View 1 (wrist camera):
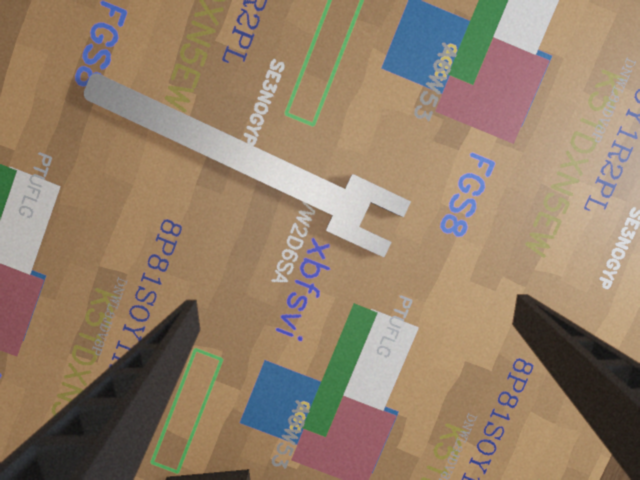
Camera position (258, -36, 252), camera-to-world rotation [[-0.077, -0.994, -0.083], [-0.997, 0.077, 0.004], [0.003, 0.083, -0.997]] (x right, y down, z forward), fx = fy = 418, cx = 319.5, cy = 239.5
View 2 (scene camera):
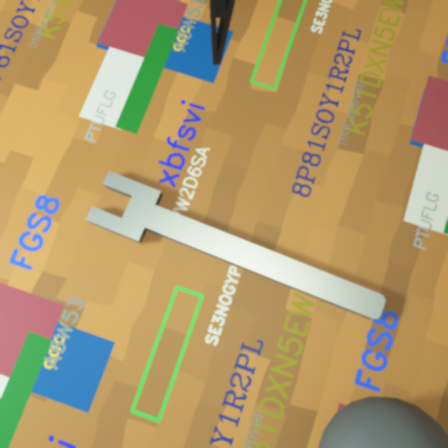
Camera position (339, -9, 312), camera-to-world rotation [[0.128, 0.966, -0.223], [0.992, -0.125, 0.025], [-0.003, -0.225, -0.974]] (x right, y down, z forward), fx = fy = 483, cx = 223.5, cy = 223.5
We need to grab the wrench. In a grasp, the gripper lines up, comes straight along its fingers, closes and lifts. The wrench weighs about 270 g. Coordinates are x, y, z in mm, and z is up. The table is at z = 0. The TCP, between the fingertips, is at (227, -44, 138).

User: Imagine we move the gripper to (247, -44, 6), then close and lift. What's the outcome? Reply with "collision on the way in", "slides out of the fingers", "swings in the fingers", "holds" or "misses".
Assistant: holds
